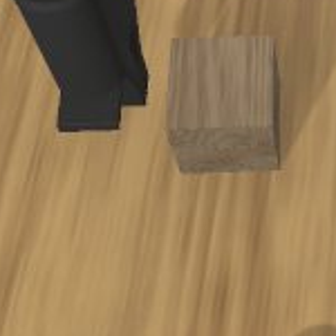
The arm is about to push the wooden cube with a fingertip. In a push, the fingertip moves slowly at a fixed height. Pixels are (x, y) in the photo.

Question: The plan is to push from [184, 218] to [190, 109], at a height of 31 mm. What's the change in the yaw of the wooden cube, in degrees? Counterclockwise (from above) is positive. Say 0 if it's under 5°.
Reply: -25
